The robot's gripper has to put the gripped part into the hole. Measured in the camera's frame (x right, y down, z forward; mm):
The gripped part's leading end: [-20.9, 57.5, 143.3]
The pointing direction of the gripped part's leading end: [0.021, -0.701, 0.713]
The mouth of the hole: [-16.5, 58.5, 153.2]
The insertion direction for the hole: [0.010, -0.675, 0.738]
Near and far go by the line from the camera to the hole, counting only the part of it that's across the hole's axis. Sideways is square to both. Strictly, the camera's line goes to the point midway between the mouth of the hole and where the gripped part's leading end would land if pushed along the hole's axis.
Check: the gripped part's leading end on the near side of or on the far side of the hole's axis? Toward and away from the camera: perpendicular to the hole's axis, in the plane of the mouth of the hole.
Near side

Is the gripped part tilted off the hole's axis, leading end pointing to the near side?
Yes

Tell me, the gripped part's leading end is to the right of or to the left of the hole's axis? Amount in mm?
Left, 5 mm
